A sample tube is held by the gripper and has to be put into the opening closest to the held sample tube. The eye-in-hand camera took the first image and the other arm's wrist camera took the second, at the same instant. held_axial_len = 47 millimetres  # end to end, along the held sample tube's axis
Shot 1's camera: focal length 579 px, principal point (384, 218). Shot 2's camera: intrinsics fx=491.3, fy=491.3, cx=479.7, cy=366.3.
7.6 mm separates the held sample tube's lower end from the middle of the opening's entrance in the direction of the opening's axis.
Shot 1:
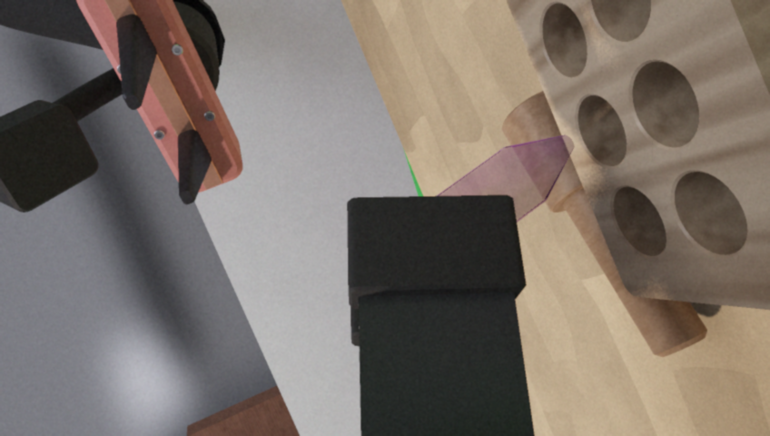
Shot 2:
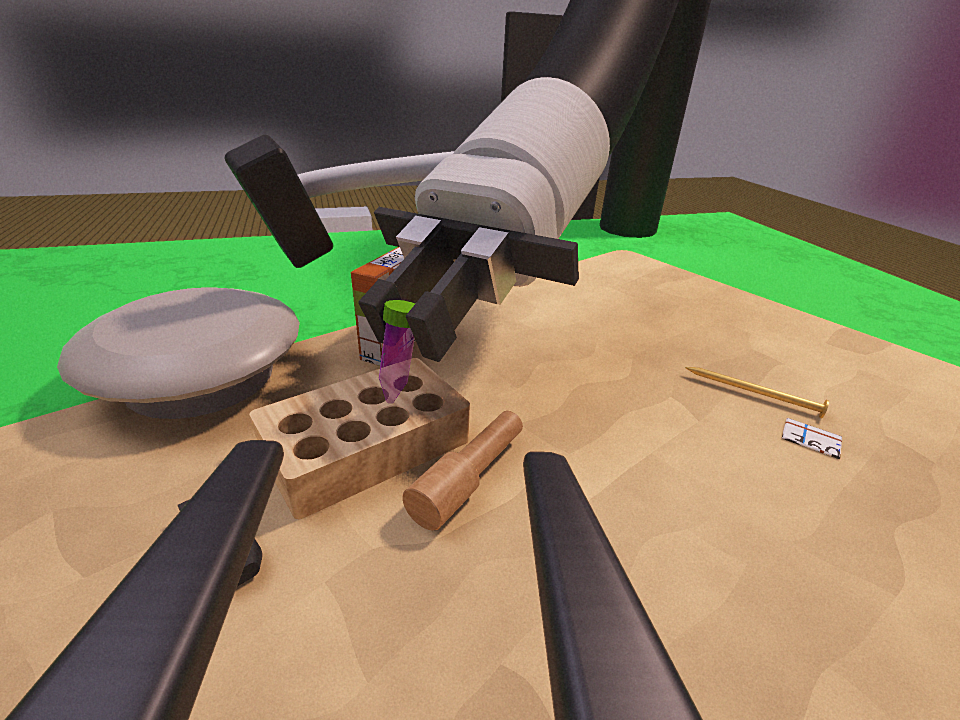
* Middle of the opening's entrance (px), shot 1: (599, 132)
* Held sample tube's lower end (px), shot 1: (568, 142)
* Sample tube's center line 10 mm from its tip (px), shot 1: (530, 170)
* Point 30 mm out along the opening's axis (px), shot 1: (466, 186)
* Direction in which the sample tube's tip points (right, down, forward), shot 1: [0.80, -0.57, 0.21]
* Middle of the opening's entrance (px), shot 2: (392, 415)
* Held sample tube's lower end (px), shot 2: (389, 401)
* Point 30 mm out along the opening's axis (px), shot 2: (388, 361)
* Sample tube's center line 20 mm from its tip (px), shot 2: (395, 362)
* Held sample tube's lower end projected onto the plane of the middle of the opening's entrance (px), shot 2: (390, 414)
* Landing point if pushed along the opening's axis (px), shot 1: (600, 128)
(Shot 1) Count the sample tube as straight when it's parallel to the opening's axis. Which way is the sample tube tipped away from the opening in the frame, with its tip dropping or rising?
rising
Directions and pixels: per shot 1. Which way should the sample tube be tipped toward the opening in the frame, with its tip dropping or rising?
dropping
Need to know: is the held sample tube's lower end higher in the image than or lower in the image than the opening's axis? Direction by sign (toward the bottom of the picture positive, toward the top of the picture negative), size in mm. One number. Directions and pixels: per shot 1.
-0.5
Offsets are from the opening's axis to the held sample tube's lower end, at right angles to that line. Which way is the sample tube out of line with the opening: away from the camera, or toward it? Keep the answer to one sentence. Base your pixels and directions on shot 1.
It is out of line toward the camera.
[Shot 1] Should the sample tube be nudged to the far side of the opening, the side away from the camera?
Yes
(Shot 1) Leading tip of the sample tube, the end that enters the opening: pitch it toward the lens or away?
Toward the lens
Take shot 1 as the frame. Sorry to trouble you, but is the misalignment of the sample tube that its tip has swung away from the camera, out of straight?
Yes
